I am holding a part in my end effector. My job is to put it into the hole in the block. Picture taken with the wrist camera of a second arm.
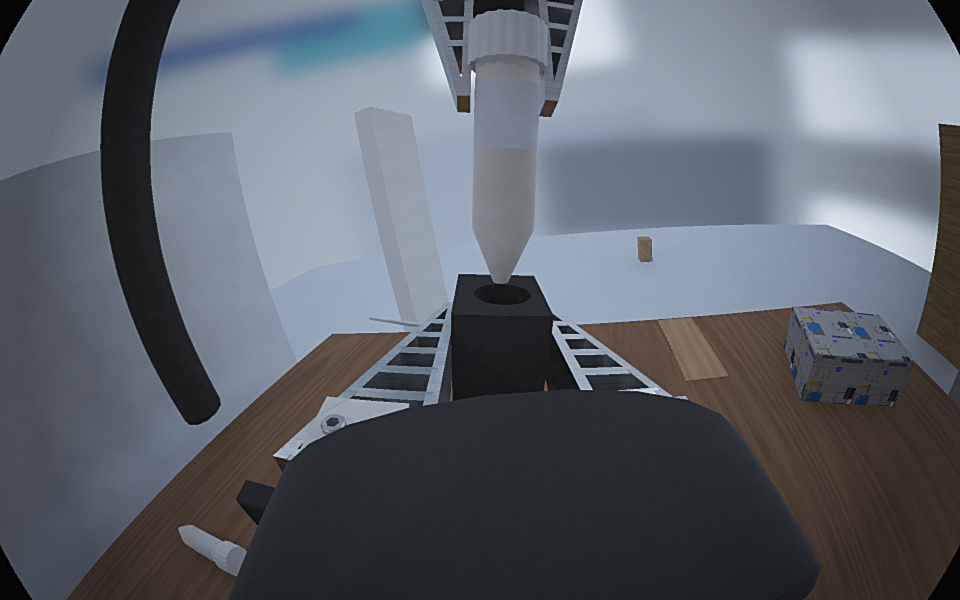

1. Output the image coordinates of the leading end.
(500, 281)

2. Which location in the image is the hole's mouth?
(502, 293)

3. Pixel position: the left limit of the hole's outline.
(473, 292)

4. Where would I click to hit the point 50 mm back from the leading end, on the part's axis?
(506, 123)

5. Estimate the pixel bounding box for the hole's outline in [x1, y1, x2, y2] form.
[473, 284, 531, 304]

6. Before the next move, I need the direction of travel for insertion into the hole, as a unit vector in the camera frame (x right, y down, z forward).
[-0.02, 0.93, 0.37]

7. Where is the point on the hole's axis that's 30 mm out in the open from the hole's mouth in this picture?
(506, 205)

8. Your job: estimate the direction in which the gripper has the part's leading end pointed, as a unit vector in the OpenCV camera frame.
[-0.02, 0.94, 0.35]

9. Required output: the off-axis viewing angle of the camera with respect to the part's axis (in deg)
73 degrees

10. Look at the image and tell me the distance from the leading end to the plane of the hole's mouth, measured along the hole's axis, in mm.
6.2 mm

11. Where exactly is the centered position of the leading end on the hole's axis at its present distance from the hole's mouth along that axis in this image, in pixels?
(503, 276)

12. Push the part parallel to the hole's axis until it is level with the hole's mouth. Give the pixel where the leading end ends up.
(499, 299)

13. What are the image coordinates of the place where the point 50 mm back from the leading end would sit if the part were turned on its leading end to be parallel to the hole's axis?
(506, 122)

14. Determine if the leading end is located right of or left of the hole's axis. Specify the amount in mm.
left, 0.8 mm

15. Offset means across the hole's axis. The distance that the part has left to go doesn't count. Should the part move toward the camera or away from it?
away

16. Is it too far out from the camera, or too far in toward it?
Too far in toward the camera, 5.4 mm.
